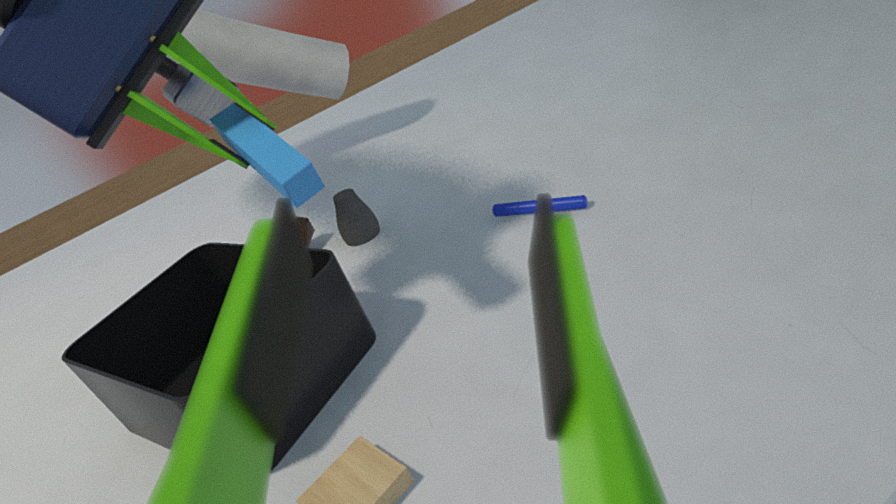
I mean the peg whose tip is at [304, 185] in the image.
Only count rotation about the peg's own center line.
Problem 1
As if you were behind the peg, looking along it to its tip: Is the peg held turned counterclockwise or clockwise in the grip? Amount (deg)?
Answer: Counterclockwise, 22°
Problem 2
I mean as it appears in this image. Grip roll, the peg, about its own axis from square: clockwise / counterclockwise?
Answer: Clockwise
